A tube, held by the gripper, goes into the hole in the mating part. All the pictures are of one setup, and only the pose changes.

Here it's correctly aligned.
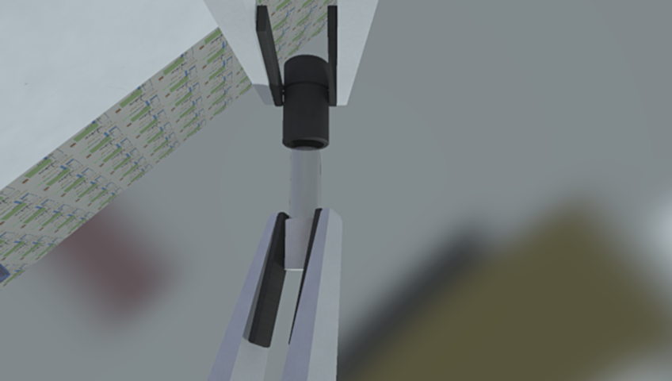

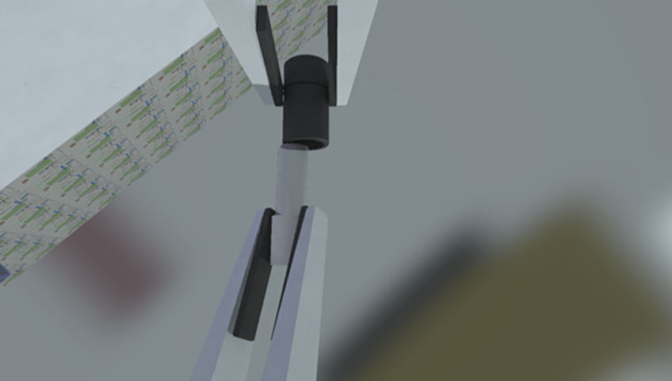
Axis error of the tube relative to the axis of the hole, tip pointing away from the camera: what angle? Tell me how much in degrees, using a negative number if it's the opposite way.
-3

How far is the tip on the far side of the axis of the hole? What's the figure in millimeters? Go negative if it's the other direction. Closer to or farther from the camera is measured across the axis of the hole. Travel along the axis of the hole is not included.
+0.7

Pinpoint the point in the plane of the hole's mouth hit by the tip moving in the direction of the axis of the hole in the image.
x=293, y=145

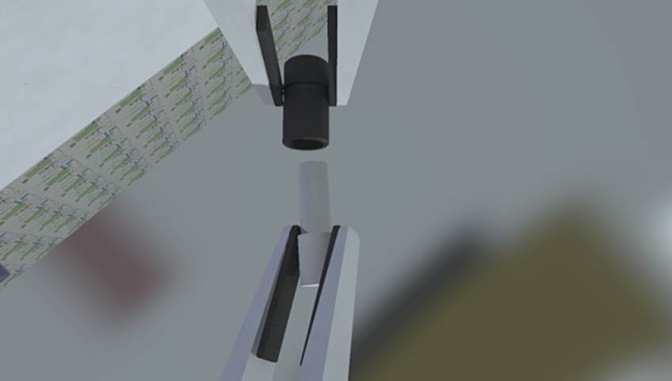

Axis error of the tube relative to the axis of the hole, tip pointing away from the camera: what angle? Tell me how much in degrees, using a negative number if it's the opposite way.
+3

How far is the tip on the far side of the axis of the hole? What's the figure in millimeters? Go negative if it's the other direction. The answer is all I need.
+0.1

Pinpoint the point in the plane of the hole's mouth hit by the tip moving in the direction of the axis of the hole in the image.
x=313, y=144

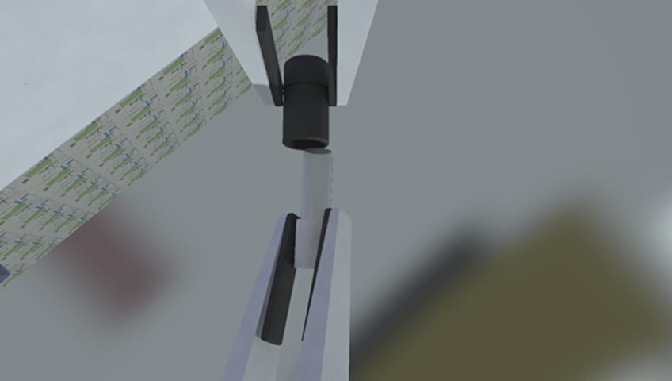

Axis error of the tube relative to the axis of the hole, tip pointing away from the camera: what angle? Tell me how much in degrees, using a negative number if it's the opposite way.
-3

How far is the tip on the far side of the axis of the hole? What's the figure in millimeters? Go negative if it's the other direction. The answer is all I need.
+1.8

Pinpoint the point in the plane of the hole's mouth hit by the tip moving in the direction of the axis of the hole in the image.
x=318, y=146
